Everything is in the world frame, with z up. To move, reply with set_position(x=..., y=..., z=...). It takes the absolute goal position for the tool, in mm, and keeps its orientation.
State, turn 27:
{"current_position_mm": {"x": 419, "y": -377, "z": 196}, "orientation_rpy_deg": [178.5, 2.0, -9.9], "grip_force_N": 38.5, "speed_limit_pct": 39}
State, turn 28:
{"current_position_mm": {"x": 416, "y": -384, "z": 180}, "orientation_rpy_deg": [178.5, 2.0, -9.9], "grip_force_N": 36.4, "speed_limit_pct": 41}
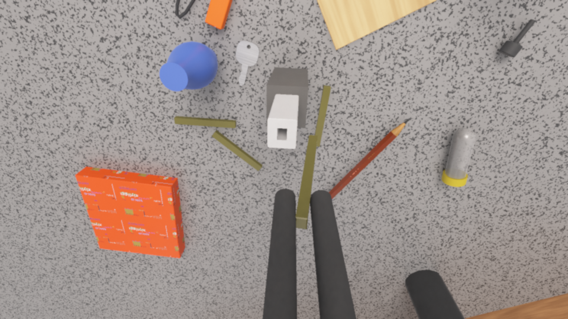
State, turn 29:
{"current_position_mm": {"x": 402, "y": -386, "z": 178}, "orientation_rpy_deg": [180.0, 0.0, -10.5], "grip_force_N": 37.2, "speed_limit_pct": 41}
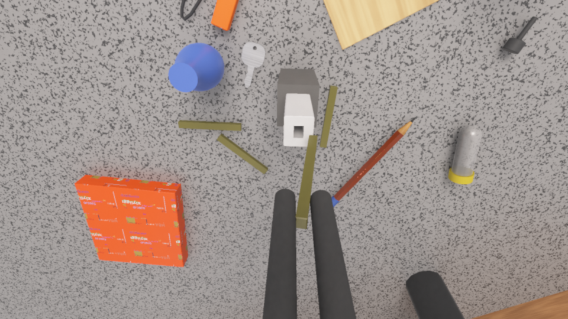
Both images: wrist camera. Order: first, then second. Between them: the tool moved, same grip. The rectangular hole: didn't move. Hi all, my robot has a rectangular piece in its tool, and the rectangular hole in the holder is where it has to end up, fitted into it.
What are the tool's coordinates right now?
{"x": 402, "y": -386, "z": 178}

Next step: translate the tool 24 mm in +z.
set_position(x=402, y=-386, z=202)

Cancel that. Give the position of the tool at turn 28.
{"x": 416, "y": -384, "z": 180}

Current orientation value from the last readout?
[180.0, 0.0, -10.5]
